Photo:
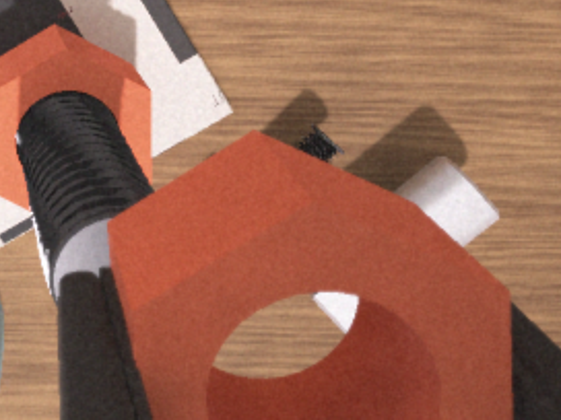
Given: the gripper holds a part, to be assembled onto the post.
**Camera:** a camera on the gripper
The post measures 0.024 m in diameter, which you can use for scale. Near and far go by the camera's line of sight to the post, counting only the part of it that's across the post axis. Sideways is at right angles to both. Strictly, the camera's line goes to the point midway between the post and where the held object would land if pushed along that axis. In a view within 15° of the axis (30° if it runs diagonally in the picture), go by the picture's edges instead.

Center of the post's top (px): (119, 279)
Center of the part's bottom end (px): (262, 292)
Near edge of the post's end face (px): (91, 224)
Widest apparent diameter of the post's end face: 132 px
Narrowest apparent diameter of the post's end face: 121 px
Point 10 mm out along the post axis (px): (133, 316)
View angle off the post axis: 33°
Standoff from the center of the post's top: 27 mm
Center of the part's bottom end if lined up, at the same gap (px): (163, 396)
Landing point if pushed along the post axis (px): (198, 193)

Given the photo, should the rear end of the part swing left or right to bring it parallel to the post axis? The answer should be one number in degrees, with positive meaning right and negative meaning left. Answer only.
3

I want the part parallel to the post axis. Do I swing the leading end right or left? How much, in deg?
3° left

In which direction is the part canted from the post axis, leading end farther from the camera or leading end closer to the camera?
Farther

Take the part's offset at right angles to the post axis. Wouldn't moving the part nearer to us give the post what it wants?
No

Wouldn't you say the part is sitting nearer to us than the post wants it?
Yes

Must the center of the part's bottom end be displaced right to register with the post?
No

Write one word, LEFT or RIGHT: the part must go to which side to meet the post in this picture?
LEFT
